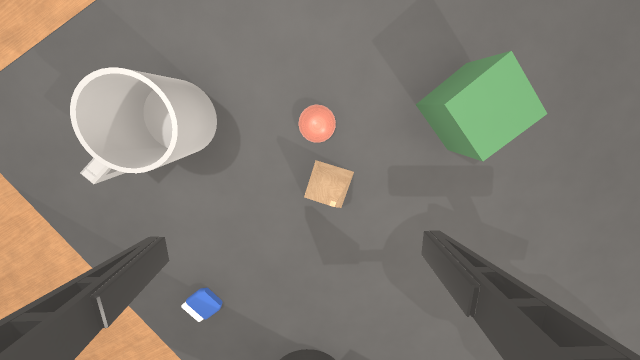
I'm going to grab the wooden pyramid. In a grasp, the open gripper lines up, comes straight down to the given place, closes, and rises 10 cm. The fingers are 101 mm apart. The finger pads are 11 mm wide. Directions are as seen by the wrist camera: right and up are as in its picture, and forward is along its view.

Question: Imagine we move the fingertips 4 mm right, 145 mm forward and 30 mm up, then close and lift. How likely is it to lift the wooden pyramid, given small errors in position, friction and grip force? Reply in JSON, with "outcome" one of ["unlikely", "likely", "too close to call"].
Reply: {"outcome": "too close to call"}

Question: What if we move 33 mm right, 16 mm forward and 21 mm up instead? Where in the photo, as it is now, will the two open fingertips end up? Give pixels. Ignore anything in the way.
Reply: (259, 193) and (478, 189)

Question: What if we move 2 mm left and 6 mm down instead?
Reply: (162, 263) and (416, 257)

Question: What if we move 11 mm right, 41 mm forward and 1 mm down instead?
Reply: (232, 231) and (413, 227)

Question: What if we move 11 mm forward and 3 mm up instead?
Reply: (182, 234) and (412, 229)

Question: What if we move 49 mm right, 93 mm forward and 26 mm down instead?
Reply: (305, 250) and (438, 247)

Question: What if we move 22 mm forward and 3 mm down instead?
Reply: (194, 243) and (404, 238)

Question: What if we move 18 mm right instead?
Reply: (214, 248) and (467, 242)

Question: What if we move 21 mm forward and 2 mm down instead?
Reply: (193, 241) and (405, 237)
